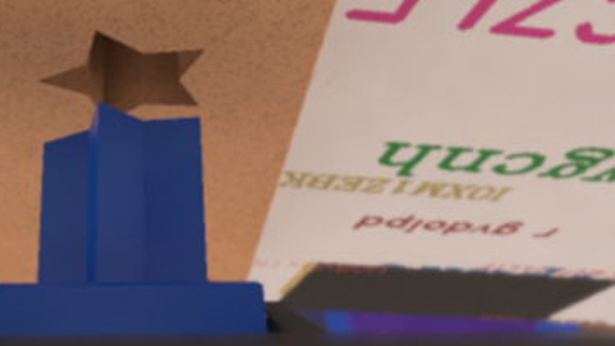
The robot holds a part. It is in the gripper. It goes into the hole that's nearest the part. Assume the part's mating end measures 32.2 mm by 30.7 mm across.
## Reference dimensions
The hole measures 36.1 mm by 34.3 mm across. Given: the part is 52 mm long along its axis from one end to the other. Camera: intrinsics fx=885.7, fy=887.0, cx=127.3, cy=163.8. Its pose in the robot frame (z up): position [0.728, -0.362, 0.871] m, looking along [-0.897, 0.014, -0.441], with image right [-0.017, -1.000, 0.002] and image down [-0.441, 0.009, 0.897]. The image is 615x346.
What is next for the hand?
It's lined up and straight, so slide it straight in.
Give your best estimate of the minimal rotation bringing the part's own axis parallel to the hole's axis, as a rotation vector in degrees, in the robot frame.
[0, 0, 0]
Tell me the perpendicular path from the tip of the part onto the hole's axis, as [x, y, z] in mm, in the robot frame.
[0.0, 0.0, 0.0]
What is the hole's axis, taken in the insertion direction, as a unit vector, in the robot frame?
[0.00, 0.00, -1.00]
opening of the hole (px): (128, 80)
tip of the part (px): (128, 142)
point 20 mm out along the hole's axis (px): (128, 167)
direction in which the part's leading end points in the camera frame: [0.00, -0.90, 0.44]
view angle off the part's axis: 62 degrees
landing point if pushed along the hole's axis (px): (128, 80)
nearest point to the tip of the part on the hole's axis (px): (128, 142)
